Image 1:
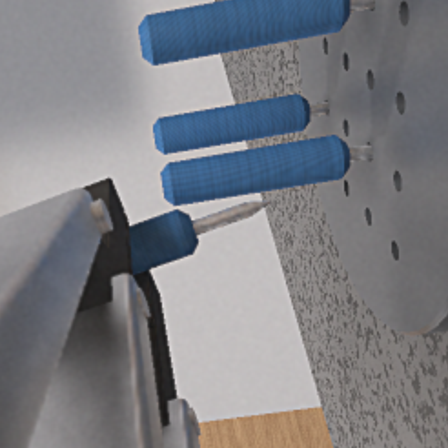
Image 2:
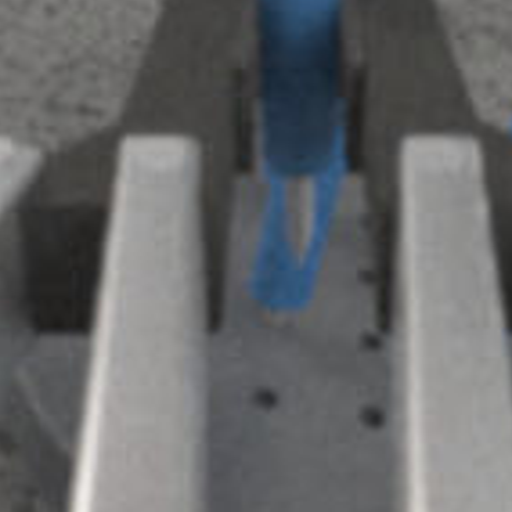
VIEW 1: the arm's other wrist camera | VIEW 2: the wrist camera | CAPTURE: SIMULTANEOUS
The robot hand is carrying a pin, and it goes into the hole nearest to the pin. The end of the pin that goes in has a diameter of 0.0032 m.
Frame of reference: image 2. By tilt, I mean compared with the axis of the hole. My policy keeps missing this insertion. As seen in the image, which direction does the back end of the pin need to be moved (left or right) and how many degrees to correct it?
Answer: Right, 11.0 degrees
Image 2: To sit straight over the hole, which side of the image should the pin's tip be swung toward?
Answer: Left
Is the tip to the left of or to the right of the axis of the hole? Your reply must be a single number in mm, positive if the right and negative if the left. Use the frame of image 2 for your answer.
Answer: 0
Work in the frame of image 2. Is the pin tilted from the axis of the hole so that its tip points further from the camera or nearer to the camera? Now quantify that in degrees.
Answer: further, 2.7°
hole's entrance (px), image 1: x=397, y=181
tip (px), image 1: x=271, y=201
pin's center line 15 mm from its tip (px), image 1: x=201, y=225
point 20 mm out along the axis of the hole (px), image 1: x=297, y=197
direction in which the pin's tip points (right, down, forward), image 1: [0.93, -0.33, -0.17]
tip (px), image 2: x=299, y=265
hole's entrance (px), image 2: x=265, y=397
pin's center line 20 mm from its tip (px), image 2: x=299, y=144
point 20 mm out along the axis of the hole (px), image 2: x=291, y=293
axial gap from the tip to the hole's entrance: 25 mm
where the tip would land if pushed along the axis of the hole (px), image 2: x=266, y=398
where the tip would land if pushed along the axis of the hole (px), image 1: x=397, y=180
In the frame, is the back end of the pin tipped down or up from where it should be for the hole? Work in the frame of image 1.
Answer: down
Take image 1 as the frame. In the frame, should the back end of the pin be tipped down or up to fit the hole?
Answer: up
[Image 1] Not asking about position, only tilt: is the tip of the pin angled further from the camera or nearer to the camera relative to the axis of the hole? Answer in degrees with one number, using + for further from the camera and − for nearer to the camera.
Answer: -4.0
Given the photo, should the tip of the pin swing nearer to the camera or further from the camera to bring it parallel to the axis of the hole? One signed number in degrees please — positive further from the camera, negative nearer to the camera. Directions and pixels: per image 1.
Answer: +4.0
